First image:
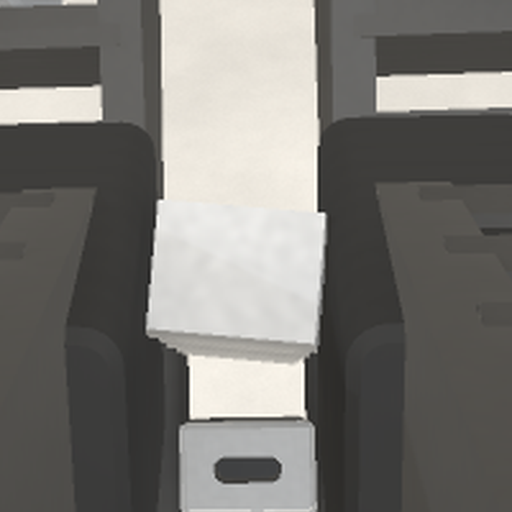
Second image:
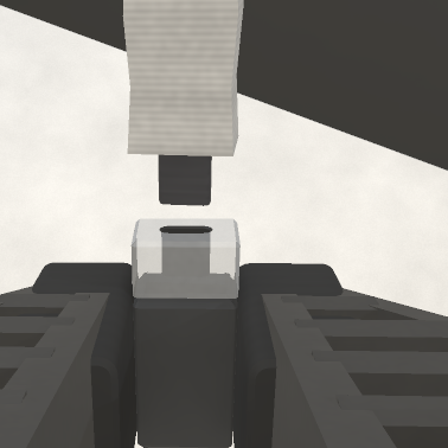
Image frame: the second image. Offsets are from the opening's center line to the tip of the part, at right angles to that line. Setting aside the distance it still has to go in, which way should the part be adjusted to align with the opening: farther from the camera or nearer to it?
Farther
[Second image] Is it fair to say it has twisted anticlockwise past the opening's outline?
No
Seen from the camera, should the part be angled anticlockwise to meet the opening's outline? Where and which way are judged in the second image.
Yes
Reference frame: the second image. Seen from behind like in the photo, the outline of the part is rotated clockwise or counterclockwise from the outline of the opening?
clockwise
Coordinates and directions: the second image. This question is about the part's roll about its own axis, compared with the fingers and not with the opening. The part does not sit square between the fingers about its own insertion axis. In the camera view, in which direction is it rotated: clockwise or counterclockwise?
Clockwise
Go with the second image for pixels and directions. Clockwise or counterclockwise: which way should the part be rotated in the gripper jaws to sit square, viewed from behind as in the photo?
Counterclockwise
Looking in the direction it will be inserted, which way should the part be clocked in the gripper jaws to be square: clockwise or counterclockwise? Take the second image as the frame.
Counterclockwise
